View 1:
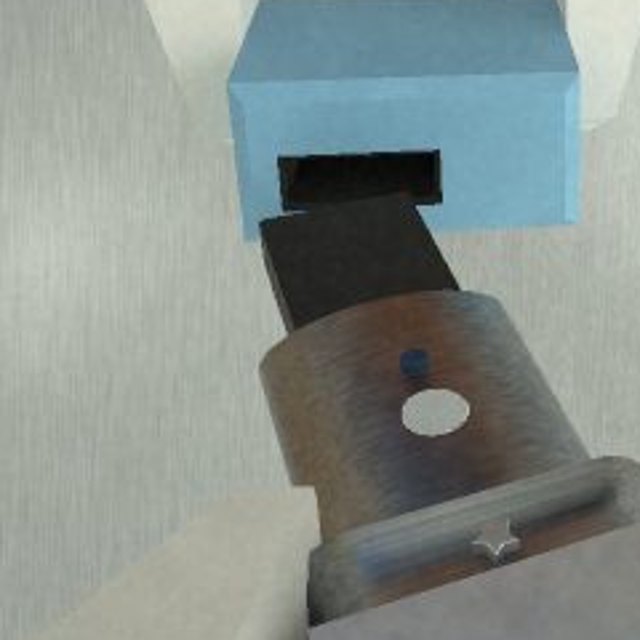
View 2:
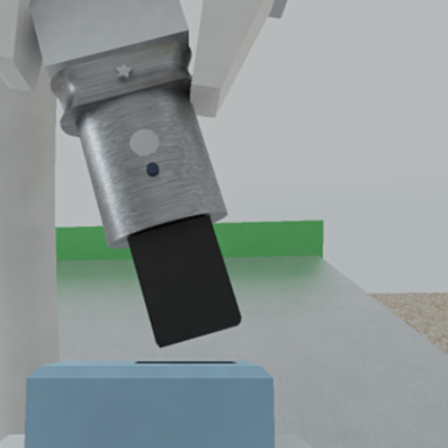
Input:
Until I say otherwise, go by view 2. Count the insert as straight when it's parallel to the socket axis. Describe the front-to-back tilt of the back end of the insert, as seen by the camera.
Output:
Leaning away from the camera

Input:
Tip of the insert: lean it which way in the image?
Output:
Left

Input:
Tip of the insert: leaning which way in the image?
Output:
Right

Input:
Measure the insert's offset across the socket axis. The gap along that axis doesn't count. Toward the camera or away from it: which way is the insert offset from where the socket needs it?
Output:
Away

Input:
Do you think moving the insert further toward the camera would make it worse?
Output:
No

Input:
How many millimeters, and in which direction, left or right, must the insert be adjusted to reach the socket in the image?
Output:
2.9 mm, left

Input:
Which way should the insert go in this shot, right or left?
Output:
It should go left.
